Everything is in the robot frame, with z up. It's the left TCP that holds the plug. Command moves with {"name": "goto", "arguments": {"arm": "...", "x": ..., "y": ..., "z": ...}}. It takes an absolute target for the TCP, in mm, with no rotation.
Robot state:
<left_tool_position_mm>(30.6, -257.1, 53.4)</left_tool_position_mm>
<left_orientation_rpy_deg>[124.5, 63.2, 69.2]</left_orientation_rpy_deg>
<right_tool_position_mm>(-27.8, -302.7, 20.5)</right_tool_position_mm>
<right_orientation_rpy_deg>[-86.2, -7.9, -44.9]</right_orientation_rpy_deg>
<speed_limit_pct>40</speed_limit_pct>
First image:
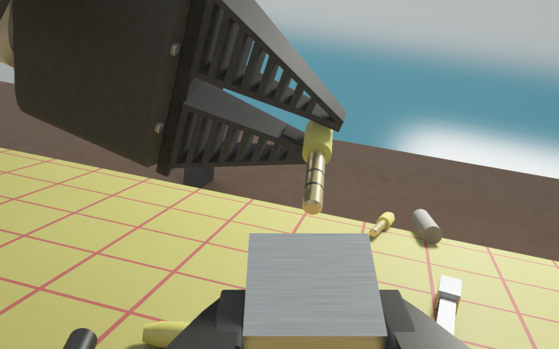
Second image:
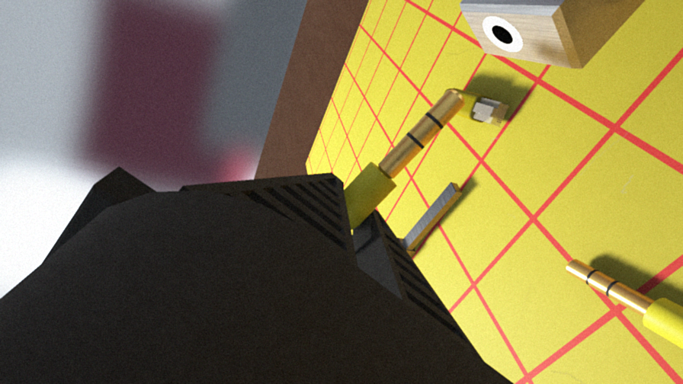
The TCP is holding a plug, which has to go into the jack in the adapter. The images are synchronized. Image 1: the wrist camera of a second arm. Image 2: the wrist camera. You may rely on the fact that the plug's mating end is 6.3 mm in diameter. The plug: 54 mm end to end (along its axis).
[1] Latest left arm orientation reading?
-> [124.5, 63.2, 69.2]
